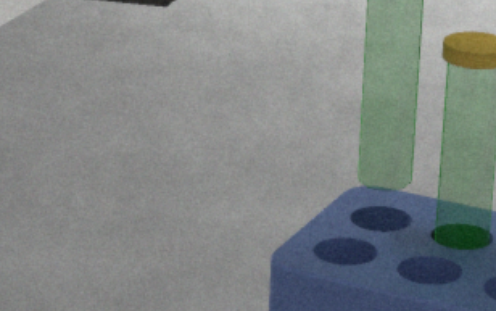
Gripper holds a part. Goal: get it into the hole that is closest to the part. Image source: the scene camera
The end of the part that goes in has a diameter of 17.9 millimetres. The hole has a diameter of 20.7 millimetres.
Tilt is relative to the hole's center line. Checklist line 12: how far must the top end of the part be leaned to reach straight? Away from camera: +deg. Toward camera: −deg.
3°
